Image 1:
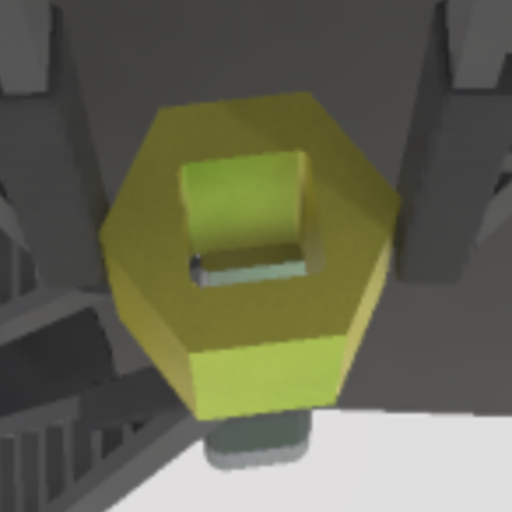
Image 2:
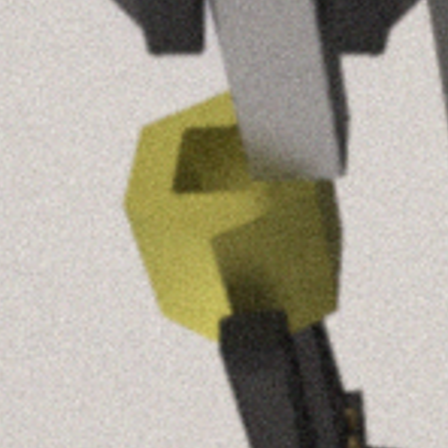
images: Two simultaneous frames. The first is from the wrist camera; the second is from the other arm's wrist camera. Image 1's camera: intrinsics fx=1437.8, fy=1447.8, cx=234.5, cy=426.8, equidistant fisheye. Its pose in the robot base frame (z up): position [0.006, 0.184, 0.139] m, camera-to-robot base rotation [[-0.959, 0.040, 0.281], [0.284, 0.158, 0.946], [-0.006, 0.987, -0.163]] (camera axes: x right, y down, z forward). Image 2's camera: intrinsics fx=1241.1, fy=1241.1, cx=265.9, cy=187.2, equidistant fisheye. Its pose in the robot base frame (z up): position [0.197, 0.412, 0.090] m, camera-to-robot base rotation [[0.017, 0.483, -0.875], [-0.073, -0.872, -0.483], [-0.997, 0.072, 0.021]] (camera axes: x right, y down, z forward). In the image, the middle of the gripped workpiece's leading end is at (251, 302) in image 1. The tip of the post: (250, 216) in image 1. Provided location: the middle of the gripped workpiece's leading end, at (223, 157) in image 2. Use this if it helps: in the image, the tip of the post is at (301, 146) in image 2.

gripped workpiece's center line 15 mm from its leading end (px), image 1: (251, 252)
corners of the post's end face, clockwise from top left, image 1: (190, 173), (297, 160), (313, 260), (202, 273)
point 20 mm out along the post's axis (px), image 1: (250, 139)
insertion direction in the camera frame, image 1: [0.01, 0.26, 0.97]
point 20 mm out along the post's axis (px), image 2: (321, 246)
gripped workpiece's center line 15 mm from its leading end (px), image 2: (243, 233)
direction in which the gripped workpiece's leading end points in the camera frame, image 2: [-0.16, -0.70, -0.70]
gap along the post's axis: 0.2 mm
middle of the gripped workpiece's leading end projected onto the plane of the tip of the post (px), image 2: (223, 157)
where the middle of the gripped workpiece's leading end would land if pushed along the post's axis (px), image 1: (251, 302)
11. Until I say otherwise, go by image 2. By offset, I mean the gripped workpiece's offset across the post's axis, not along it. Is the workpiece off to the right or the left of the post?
It's off to the left.
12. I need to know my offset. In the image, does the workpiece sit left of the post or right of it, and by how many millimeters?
Left of it, 10.5 mm
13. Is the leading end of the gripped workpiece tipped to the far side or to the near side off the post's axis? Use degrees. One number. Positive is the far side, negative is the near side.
0
